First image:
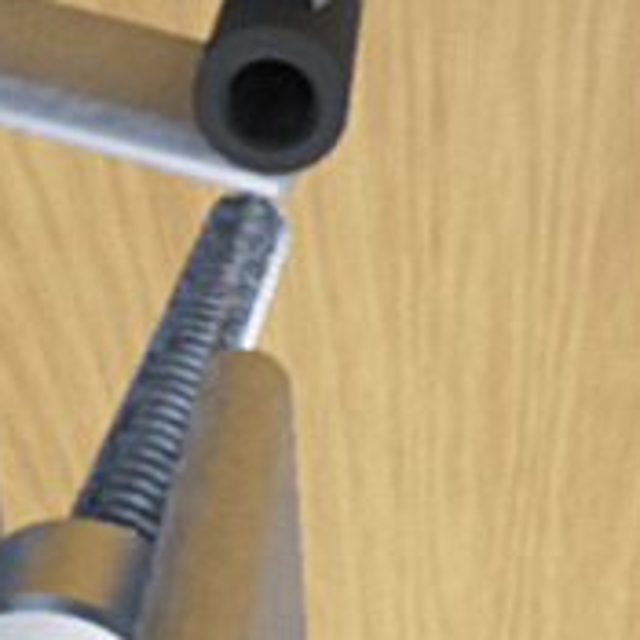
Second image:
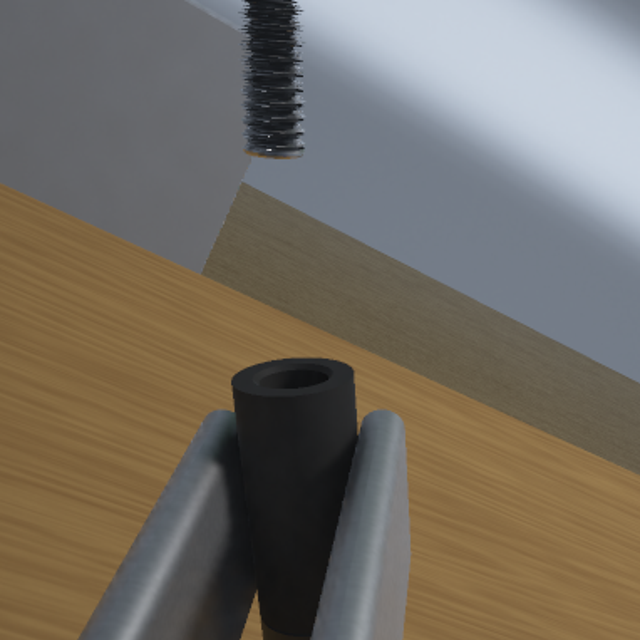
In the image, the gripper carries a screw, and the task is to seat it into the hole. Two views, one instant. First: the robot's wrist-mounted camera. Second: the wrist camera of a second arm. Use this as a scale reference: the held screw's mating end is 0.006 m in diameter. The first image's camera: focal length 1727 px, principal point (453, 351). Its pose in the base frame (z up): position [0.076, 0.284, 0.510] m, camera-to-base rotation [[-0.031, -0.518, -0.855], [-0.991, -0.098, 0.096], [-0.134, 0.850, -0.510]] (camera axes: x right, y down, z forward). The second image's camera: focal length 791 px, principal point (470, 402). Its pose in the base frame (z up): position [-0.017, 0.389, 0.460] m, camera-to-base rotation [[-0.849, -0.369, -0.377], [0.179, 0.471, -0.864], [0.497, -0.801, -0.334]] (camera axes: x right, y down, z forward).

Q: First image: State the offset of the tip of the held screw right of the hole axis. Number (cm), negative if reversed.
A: 0.05
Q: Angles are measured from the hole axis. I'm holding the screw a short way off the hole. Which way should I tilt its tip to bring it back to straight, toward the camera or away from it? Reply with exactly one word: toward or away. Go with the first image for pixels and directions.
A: away
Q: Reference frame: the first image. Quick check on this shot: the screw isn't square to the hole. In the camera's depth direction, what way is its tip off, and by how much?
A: Toward the camera, 5.9°
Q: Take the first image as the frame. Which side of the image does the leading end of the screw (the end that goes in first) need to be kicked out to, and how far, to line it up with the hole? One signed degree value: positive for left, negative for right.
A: 5.0°
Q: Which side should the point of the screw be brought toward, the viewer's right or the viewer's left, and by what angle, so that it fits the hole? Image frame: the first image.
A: The viewer's left, 5.0°
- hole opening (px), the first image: (270, 102)
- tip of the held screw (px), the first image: (249, 225)
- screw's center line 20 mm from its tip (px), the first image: (179, 394)
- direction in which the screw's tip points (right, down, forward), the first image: [0.11, -0.56, 0.82]
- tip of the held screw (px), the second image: (274, 153)
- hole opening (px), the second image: (293, 375)
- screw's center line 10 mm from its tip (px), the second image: (271, 39)
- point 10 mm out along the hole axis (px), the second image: (284, 281)
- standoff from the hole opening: 2.22 cm
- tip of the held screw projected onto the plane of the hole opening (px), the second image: (294, 373)
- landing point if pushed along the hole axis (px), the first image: (277, 104)
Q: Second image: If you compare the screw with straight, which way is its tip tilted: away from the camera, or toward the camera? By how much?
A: Away from the camera, 6.5 degrees
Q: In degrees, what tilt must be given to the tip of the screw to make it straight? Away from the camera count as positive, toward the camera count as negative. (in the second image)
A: -6.5°
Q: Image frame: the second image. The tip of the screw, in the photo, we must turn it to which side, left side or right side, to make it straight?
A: right
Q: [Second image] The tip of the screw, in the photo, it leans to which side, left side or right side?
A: left
